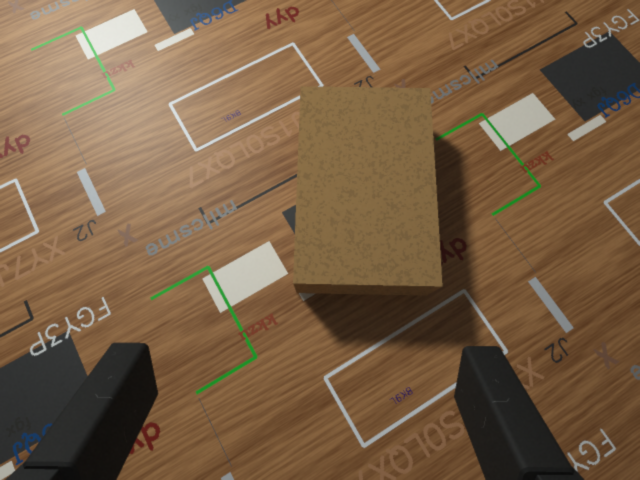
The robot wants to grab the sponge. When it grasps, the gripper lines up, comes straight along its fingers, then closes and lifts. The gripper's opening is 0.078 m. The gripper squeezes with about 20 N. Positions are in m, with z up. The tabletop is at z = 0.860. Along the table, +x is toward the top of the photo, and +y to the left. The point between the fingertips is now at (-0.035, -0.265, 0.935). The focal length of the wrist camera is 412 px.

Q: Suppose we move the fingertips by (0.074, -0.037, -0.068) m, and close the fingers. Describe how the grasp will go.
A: A finger hits the sponge on the way in.
